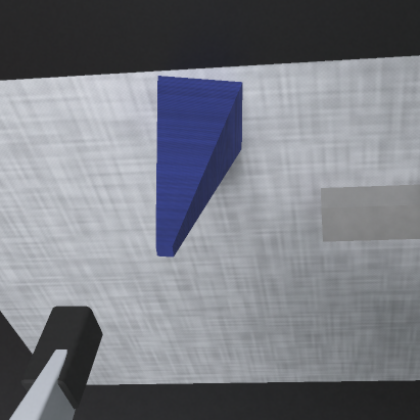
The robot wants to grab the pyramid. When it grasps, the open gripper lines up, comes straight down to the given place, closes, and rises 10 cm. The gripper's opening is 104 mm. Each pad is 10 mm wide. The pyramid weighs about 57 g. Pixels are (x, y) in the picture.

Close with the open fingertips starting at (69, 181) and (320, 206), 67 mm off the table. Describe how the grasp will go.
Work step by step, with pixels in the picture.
Way in: clear.
The fingers overlap it by 26 mm from their tips.
Width at the pads: 16 mm
Once gripped, the pads press on it about 10° from head-on.
Weight: about 57 g
Center of mass: (193, 146), 5 mm horizontally from the middle of where it's gripped
The pads can hold that.
Answer: It's held firmly, and lifts cleanly.
